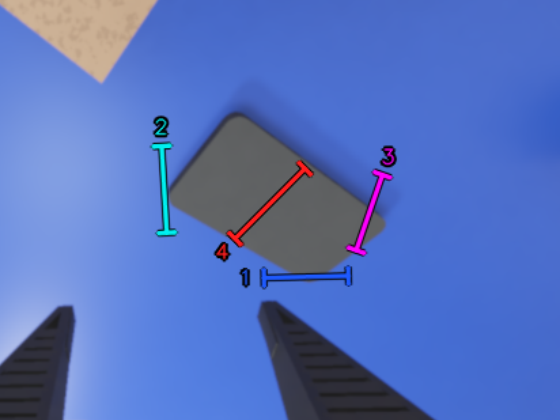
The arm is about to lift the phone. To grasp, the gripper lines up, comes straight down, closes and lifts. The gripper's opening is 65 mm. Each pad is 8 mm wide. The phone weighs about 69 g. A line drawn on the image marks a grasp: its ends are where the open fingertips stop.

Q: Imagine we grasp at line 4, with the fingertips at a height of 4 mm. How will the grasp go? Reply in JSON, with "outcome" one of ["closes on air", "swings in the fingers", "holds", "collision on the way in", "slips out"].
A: {"outcome": "collision on the way in"}
